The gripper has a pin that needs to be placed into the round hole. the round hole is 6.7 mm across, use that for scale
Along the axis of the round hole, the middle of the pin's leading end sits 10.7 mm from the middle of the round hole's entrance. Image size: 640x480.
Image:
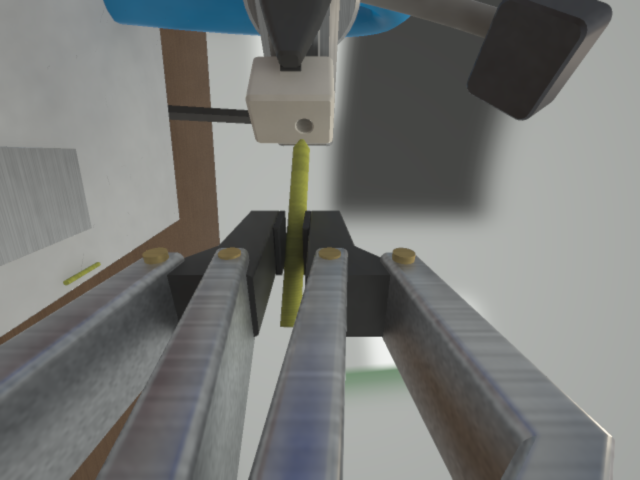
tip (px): (302, 140)
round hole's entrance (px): (304, 126)
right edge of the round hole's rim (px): (312, 127)
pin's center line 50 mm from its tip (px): (293, 271)
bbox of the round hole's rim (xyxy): [296, 119, 312, 133]
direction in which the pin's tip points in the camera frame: [0.03, -0.95, 0.31]
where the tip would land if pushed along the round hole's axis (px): (302, 121)

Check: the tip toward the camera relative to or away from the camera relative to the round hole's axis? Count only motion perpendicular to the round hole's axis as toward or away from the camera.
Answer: toward

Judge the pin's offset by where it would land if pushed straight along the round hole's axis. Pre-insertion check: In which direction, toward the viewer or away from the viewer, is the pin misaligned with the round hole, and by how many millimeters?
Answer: Toward the viewer, 2 mm

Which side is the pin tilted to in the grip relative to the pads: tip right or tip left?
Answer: right

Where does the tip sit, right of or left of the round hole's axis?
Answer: left

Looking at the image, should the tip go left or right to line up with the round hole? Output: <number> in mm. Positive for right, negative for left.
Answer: 1

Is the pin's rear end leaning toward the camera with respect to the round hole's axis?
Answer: no

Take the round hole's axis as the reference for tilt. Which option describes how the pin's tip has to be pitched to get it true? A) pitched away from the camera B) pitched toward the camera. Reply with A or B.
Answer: A
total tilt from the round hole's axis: 11°
